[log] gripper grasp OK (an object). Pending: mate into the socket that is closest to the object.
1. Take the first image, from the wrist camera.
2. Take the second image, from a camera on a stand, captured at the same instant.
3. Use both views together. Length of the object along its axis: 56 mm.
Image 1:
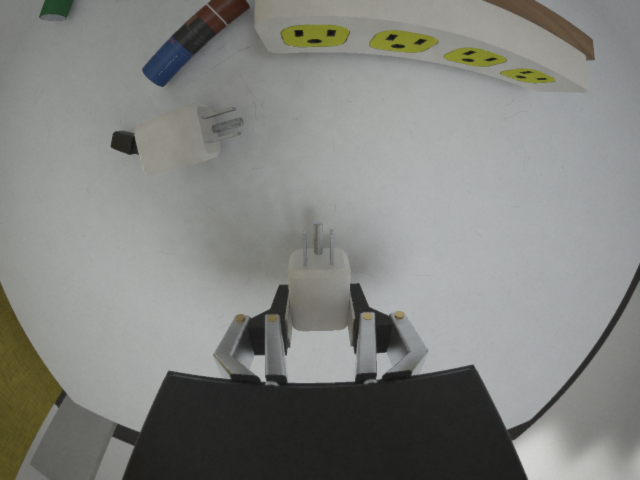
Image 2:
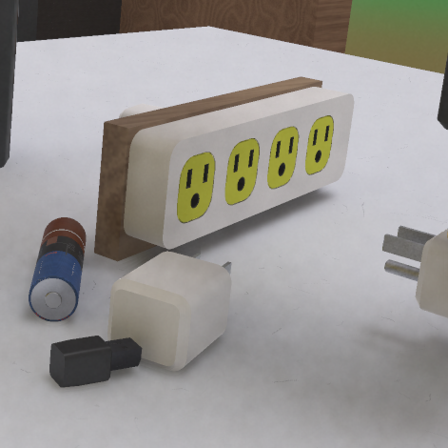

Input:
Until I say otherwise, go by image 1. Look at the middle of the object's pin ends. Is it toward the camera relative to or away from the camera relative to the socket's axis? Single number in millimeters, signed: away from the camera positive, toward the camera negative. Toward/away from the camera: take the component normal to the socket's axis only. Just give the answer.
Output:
2.5
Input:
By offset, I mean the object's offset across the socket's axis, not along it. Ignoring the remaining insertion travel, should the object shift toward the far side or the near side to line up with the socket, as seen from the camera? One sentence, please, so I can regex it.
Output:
It should shift toward the near side.
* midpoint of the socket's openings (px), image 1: [314, 37]
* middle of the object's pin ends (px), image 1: [318, 227]
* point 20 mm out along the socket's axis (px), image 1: [315, 80]
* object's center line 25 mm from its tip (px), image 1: [319, 272]
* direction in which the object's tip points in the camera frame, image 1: [-0.01, -0.91, -0.41]
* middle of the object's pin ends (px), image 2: [388, 250]
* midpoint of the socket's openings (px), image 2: [196, 187]
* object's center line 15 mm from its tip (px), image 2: [428, 262]
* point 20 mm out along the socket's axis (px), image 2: [237, 199]
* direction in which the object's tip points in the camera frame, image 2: [-0.76, -0.23, 0.61]
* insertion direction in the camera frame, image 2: [-0.76, -0.23, 0.61]
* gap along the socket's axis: 86.1 mm
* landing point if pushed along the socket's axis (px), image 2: [195, 193]
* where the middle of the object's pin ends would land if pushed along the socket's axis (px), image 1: [314, 38]
